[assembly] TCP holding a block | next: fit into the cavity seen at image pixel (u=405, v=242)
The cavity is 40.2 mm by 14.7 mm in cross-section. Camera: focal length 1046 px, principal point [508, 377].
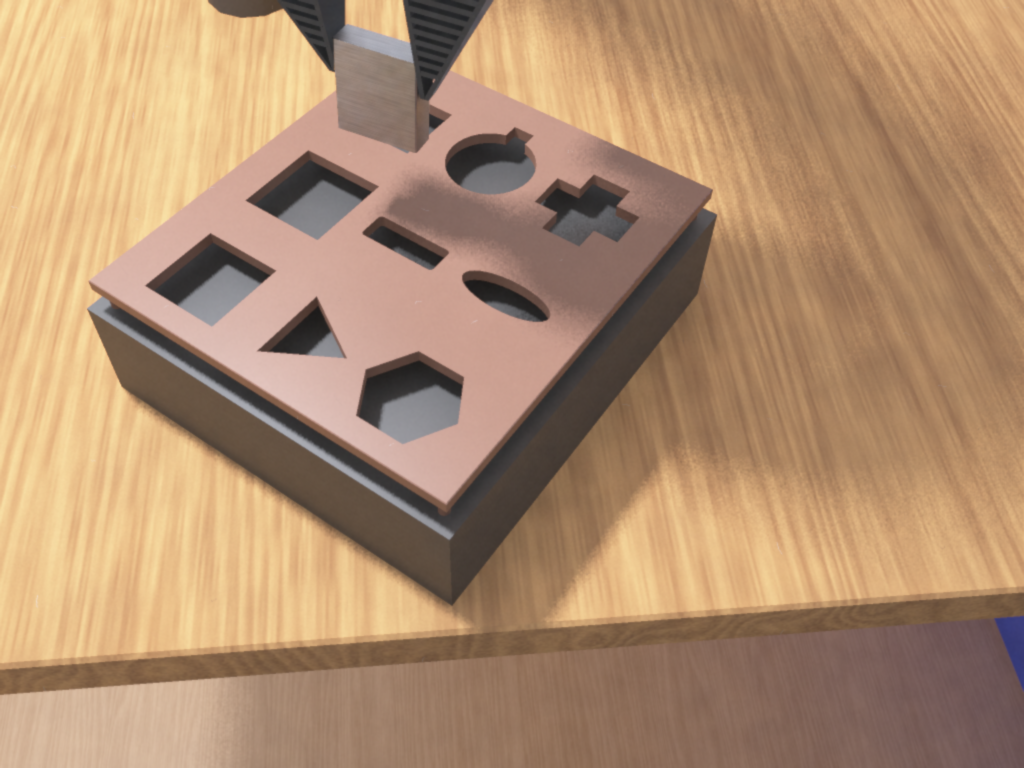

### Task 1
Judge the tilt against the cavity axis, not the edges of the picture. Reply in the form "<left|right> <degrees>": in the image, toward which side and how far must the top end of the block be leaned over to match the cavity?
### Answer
left 3
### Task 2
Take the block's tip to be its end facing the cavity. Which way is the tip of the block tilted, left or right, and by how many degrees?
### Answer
Left, 3 degrees
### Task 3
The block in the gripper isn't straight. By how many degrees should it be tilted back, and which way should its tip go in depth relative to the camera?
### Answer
3°, tip away from the camera
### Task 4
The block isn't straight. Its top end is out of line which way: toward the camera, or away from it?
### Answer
away
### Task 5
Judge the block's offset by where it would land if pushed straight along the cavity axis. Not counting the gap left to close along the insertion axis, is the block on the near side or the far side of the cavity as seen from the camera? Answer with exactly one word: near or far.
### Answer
far
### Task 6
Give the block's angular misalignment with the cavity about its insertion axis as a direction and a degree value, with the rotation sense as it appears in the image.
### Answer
anticlockwise 11 deg
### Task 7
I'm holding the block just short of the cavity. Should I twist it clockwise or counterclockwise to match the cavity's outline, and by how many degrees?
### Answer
Clockwise, 11 degrees.
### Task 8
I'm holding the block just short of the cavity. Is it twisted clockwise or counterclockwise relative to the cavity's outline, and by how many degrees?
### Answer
Counterclockwise, 11 degrees.
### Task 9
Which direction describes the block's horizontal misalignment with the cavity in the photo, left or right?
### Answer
Left
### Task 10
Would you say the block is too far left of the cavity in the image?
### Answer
Yes
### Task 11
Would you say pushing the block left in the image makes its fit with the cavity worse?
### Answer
Yes
